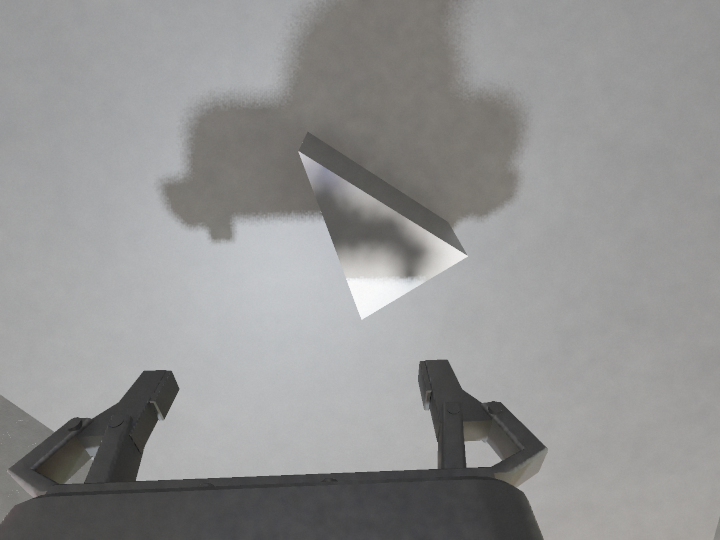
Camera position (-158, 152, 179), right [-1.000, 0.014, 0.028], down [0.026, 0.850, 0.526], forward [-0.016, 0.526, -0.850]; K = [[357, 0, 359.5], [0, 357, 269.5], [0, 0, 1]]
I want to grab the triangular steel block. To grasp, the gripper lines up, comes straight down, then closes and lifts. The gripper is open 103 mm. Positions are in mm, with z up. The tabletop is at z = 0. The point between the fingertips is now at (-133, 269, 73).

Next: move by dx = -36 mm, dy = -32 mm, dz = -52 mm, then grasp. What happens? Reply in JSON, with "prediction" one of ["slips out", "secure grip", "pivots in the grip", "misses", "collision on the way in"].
{"prediction": "secure grip"}
